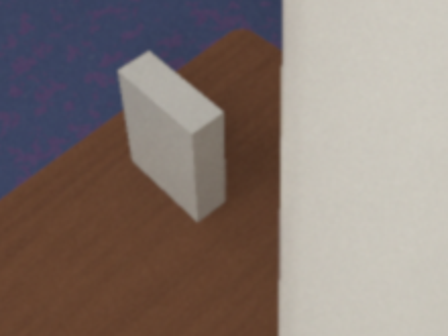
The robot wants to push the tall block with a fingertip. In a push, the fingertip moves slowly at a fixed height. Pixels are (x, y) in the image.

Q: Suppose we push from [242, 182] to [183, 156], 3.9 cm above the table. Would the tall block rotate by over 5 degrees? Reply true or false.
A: true
